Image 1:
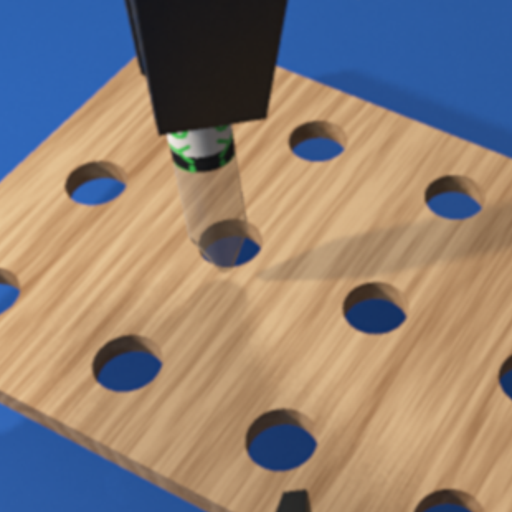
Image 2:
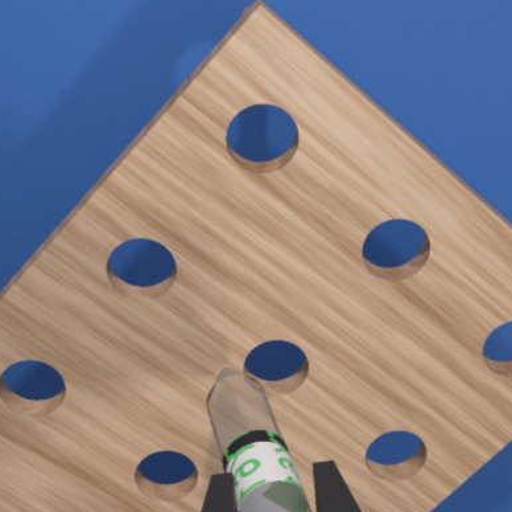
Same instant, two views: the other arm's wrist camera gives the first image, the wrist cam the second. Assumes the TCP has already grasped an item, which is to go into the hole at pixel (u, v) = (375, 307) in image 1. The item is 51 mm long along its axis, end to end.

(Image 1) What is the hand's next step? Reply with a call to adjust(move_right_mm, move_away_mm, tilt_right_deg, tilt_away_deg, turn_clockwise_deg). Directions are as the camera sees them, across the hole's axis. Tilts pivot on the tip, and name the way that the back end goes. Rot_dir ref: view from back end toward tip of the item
adjust(25.5, -8.8, 2, -8, 0)

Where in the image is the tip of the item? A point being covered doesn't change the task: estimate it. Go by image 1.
[225, 268]

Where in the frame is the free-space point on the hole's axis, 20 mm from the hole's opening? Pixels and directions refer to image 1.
[375, 233]

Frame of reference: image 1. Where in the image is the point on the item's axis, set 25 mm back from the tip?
[204, 154]

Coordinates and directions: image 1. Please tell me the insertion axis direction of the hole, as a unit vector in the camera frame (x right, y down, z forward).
[-0.04, 0.65, 0.76]

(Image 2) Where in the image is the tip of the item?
[226, 373]

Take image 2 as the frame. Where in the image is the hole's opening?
[166, 476]

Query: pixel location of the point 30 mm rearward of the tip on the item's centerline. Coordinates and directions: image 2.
[261, 476]

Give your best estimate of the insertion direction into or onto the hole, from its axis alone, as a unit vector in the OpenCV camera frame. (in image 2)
[-0.08, -0.45, 0.89]

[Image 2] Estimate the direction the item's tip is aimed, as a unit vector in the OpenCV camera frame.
[-0.22, -0.42, 0.88]

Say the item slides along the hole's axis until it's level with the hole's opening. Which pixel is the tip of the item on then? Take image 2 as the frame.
[226, 361]

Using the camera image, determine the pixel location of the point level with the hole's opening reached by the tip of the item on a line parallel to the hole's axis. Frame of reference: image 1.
[227, 281]
